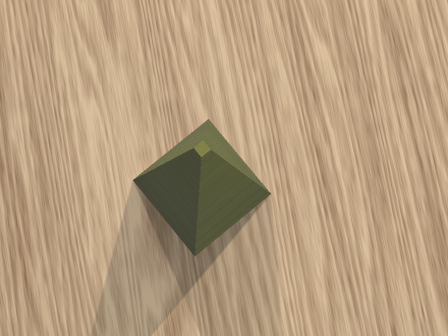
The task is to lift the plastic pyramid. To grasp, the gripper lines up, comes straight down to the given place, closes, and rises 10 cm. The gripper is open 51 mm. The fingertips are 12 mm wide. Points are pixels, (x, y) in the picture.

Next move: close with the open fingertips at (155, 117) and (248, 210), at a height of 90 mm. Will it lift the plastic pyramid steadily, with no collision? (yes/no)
yes
